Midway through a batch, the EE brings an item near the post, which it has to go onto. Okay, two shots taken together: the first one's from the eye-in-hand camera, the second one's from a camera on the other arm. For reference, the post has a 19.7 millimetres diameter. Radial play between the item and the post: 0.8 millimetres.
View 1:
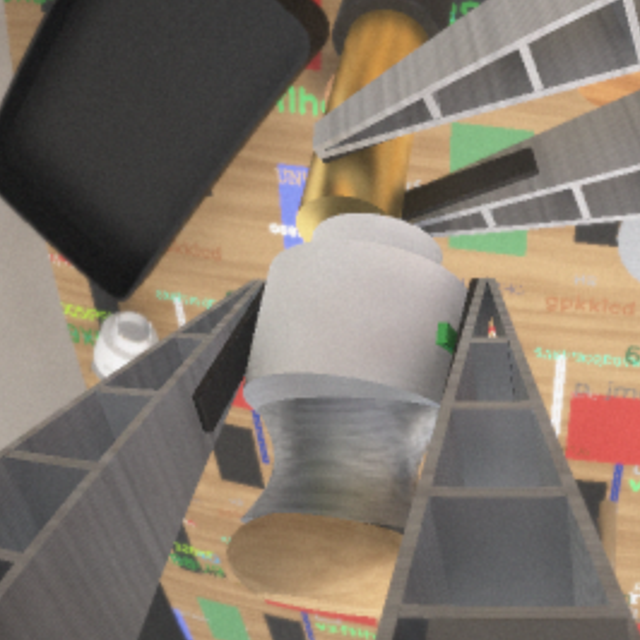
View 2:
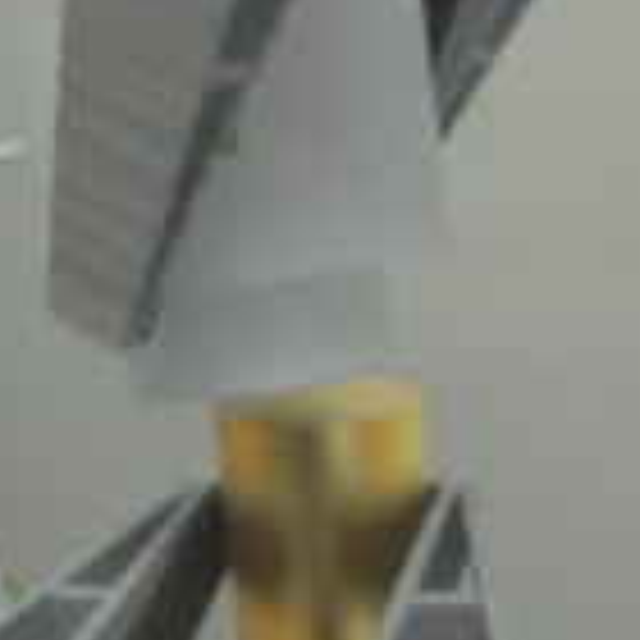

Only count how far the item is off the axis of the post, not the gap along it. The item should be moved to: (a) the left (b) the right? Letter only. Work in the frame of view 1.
a
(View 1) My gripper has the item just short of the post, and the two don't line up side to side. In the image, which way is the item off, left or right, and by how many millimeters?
Right, 6.3 mm
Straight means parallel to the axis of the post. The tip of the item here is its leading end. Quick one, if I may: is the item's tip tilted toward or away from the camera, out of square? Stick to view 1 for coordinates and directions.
Toward
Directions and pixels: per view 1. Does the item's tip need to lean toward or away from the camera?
It needs to lean away from the camera.
